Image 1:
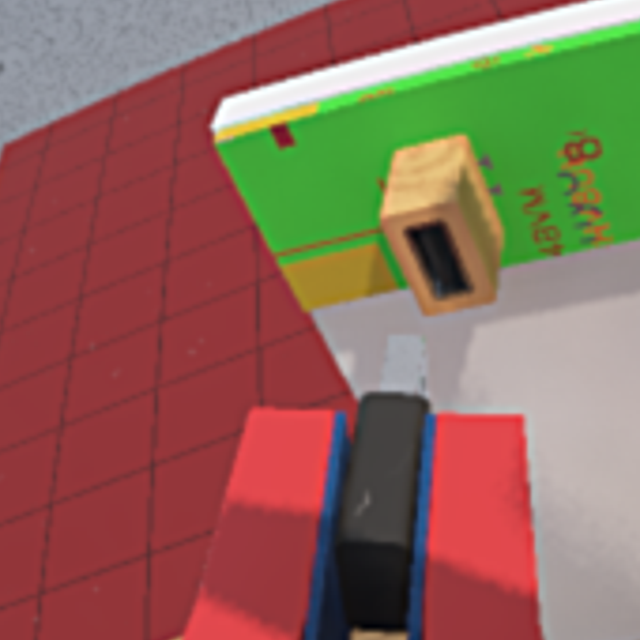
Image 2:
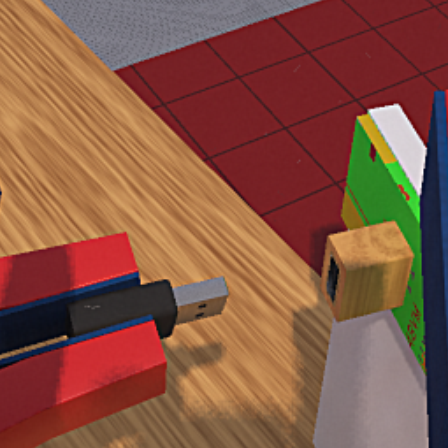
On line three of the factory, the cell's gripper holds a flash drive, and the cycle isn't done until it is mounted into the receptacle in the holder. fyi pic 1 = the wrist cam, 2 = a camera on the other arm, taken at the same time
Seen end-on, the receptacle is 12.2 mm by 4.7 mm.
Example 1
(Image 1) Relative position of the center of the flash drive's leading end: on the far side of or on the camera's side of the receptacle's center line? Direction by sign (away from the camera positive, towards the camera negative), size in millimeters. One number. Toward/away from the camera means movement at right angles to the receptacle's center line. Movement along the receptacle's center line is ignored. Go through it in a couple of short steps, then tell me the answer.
Image 1: leading end at [409, 370], receptacle at [439, 260]
Image 2: leading end at [223, 295], receptacle at [332, 279]
Let g be the gap along the axis, d the offset away from image 1's camera, and s the offset to the right in image 1
s ≈ -1.7 mm
In image 1 it looks 13.9 mm out along the axis: 0.63 g + 0.78 d + 0.01 s = 13.9
In image 2 it looks 24.3 mm out along the axis: 0.95 g + 0.31 d - 0.05 s = 24.3
Solving: g = 26.7 mm, d = -3.7 mm
Answer: -3.7

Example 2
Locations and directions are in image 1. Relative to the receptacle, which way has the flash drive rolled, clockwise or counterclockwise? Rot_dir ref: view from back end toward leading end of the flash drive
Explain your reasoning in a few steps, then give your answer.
Across its leading end, its midline runs from [391, 369] to [427, 371]
Matched to the receptacle, that would run from [392, 373] to [426, 367]
So it's rolled about 18° clockwise
Answer: Clockwise

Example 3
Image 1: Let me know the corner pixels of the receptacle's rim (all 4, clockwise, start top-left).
[408, 231], [440, 223], [469, 289], [438, 296]

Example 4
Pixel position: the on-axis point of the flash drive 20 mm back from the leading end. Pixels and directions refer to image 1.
[390, 491]

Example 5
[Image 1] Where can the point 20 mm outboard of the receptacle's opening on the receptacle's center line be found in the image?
[425, 356]

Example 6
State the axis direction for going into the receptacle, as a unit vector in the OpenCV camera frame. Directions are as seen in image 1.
[0.04, -0.73, 0.68]

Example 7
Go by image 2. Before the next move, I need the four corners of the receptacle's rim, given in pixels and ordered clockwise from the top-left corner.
[331, 254], [339, 269], [333, 303], [326, 288]

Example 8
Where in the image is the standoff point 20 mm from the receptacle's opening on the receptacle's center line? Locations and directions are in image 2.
[250, 299]

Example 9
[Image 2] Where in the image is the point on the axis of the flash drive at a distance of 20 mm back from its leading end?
[134, 316]

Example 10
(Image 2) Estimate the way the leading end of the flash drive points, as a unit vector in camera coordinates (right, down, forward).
[0.92, -0.18, 0.34]

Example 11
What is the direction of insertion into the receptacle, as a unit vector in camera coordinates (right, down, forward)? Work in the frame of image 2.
[0.92, -0.18, 0.34]

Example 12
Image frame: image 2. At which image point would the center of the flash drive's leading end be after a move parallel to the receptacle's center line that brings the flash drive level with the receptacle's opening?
[334, 268]

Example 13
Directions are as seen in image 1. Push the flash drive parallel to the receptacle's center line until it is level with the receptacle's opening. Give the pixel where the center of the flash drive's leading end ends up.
[430, 239]
